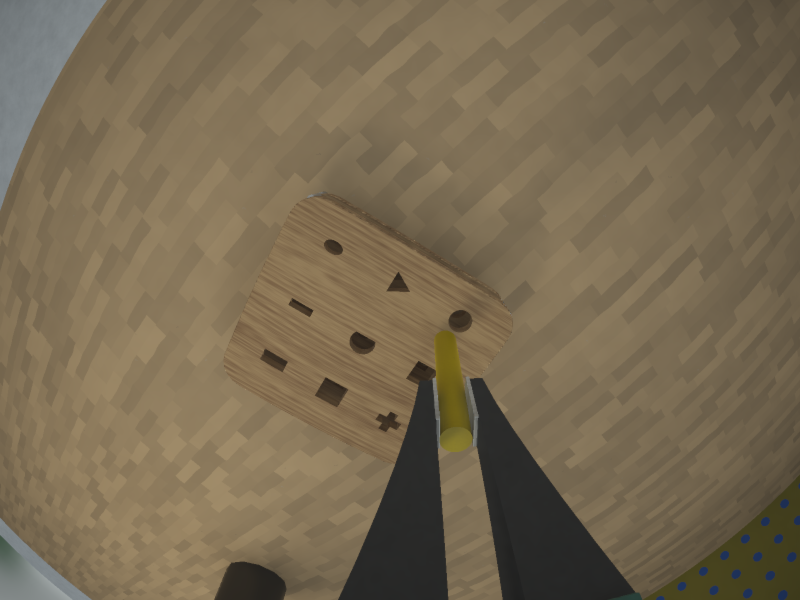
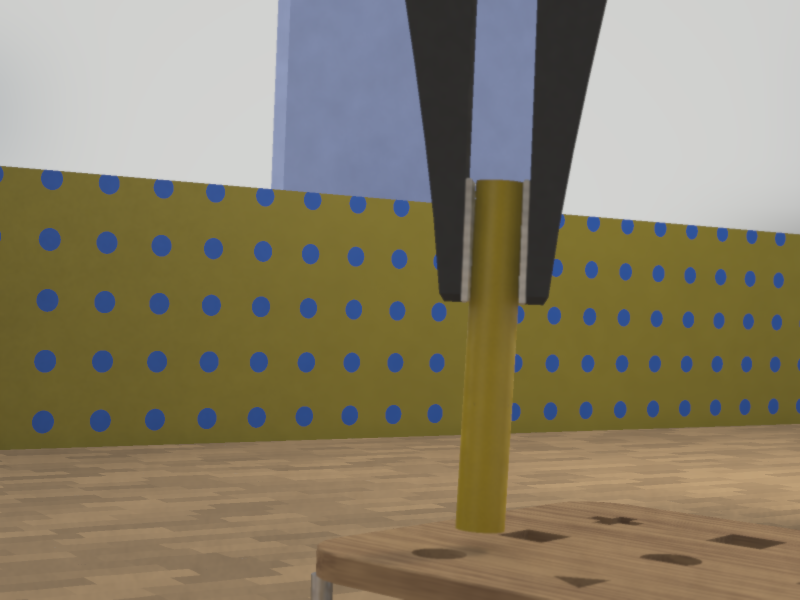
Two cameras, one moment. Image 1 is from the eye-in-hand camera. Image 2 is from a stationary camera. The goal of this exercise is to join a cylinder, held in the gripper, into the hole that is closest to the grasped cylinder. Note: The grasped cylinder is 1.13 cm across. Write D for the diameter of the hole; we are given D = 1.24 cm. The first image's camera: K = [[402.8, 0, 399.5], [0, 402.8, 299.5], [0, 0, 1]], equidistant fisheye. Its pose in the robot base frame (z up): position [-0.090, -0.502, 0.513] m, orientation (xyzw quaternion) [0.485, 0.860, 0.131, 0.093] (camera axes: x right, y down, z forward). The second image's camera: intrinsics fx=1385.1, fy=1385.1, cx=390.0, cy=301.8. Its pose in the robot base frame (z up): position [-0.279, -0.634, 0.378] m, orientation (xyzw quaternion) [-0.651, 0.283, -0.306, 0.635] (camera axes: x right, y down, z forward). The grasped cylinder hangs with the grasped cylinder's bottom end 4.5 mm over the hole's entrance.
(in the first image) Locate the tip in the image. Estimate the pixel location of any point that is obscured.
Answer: [445, 340]
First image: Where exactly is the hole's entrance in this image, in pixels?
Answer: [460, 321]
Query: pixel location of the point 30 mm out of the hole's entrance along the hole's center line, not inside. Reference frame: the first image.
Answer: [467, 345]
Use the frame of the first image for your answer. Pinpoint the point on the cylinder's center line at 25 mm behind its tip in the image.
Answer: [447, 363]
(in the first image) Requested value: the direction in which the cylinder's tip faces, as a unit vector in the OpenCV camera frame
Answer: [0.05, -0.33, 0.94]
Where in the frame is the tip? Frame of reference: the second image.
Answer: [479, 529]
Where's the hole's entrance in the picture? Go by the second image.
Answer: [439, 553]
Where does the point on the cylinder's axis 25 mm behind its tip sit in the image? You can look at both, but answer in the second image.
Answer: [486, 419]
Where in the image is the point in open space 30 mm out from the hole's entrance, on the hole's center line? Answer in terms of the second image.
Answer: [444, 418]
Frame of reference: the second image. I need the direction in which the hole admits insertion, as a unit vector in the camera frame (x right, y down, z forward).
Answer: [-0.04, 1.00, 0.01]
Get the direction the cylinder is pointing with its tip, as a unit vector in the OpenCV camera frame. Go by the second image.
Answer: [-0.06, 1.00, -0.01]
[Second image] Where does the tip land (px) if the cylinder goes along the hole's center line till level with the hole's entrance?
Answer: [479, 549]
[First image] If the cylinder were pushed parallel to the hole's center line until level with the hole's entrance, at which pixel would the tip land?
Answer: [444, 337]
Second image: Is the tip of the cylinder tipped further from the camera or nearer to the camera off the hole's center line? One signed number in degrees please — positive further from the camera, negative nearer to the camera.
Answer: -1
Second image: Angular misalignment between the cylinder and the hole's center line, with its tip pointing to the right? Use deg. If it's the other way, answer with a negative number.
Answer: -1
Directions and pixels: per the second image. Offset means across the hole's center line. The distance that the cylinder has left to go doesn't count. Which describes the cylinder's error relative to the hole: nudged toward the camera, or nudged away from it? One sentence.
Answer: It's nudged away from the camera.
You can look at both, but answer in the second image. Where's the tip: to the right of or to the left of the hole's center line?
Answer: right
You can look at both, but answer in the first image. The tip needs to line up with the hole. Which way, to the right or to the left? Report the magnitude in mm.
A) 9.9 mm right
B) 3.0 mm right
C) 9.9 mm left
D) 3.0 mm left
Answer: A
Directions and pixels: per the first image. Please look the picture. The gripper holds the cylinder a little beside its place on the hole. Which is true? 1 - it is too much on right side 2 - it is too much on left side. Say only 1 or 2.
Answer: 2
